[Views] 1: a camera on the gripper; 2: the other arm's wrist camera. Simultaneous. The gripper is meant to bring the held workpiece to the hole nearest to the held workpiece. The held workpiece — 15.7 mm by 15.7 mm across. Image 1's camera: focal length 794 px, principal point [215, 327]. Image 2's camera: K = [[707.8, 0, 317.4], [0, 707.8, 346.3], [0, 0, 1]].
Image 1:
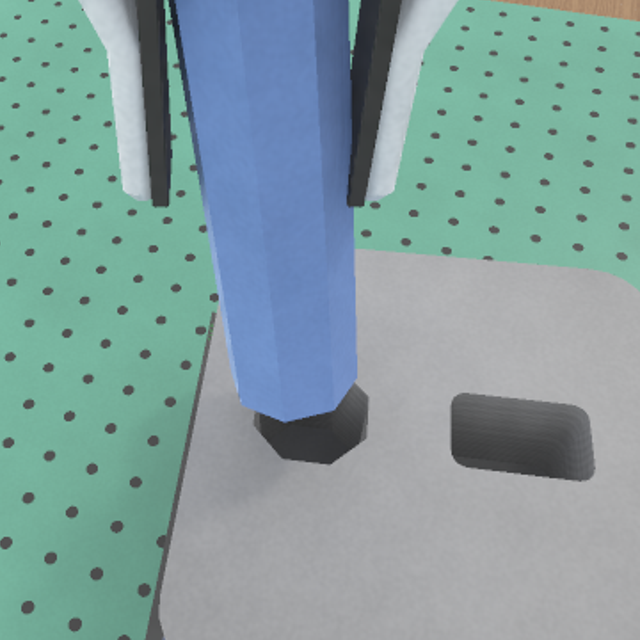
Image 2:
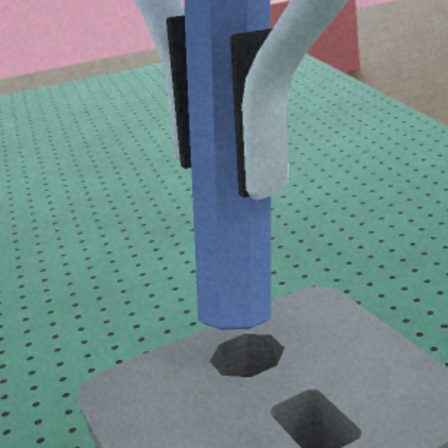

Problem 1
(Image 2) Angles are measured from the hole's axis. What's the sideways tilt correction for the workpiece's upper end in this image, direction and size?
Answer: Left, 10°
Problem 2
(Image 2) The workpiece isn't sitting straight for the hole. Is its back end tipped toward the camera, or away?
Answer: Away
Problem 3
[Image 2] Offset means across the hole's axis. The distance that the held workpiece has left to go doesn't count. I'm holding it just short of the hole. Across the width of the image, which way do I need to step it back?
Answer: To the right.
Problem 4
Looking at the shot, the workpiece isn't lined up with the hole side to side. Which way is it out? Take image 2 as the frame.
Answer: Left
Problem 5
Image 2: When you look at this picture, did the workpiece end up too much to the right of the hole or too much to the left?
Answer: left
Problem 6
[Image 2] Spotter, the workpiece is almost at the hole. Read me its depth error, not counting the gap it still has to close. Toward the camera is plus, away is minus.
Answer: -2 mm
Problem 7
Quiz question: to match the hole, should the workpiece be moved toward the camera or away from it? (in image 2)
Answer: Toward it
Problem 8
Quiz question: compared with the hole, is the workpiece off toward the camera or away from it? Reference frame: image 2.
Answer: Away from it
